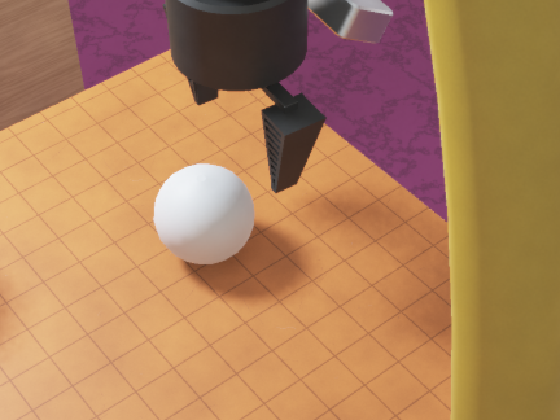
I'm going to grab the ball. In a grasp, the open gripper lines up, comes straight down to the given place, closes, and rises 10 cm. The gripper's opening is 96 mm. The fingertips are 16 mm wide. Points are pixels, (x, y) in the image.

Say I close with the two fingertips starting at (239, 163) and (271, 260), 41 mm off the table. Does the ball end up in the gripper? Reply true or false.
false
